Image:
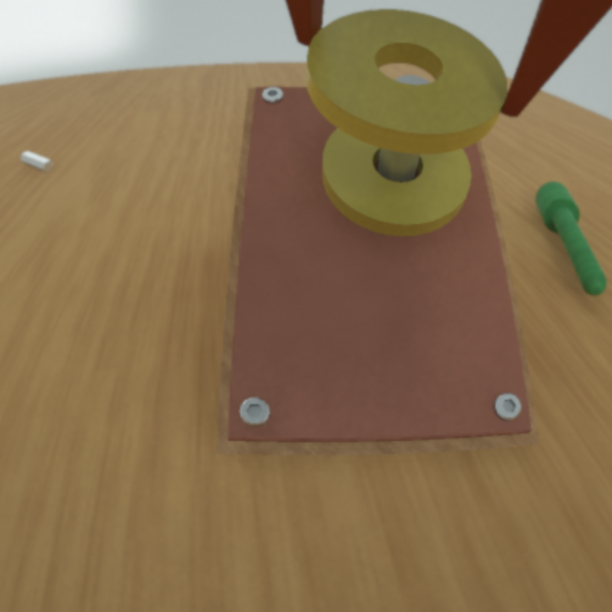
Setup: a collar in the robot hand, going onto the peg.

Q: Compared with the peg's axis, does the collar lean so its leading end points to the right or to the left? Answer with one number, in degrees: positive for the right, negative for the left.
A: -0.4

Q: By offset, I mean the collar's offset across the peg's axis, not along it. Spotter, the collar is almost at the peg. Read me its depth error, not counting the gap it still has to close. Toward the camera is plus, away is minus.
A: +10.0 mm
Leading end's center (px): (405,83)
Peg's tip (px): (413,89)
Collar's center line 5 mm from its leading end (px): (409,63)
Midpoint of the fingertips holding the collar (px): (407,71)
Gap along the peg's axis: 9.3 mm
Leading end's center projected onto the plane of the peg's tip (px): (398,117)
